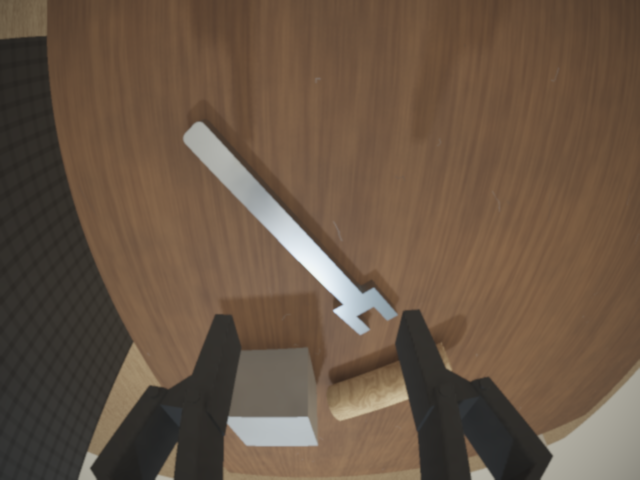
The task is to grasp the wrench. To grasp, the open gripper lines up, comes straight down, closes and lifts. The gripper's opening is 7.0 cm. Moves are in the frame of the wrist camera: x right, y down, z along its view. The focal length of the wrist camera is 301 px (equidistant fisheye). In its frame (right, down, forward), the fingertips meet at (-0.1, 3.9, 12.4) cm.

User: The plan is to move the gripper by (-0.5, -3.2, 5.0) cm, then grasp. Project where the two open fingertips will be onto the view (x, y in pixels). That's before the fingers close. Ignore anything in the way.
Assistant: (249, 252) and (369, 250)

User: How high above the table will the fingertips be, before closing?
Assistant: 0.5 cm

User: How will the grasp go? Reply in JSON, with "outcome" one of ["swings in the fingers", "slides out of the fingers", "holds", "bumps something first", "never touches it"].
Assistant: {"outcome": "holds"}

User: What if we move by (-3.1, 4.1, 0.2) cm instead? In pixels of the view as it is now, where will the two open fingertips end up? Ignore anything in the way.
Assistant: (185, 402) and (326, 409)

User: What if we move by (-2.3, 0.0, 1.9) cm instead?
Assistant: (203, 318) and (342, 318)
